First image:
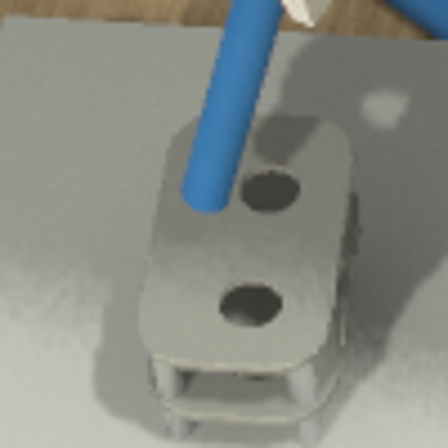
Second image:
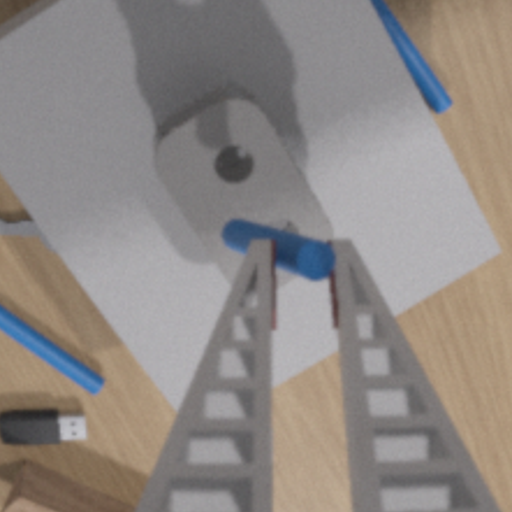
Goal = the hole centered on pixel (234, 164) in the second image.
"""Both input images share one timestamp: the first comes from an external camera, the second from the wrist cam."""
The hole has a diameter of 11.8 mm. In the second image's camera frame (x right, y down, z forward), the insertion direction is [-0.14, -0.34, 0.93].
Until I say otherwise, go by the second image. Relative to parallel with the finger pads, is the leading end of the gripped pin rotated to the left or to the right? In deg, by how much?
18 degrees left

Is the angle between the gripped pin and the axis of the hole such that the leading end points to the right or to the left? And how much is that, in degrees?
14 degrees left

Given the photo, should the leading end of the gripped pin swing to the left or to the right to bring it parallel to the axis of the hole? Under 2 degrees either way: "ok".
right
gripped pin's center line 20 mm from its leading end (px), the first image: [226, 118]
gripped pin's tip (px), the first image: [204, 195]
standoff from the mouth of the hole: 14 mm
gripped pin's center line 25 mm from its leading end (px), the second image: [262, 242]
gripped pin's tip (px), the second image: [237, 234]
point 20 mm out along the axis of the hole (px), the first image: [259, 119]
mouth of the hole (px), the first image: [269, 188]

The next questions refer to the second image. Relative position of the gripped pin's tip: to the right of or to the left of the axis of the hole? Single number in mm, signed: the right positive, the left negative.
-5

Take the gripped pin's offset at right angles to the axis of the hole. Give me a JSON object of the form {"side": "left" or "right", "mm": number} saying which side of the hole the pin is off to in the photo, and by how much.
{"side": "left", "mm": 5}

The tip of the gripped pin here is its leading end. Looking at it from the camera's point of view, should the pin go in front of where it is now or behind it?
front
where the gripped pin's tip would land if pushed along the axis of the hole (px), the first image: [212, 242]
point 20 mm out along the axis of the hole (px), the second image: [241, 186]

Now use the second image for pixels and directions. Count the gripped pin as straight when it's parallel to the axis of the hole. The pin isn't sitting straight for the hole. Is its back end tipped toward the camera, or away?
Toward

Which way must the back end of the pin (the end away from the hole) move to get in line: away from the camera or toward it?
Away from the camera
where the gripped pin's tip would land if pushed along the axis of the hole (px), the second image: [232, 217]

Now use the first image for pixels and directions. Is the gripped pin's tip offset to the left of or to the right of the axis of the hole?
left

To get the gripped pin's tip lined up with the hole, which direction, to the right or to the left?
right
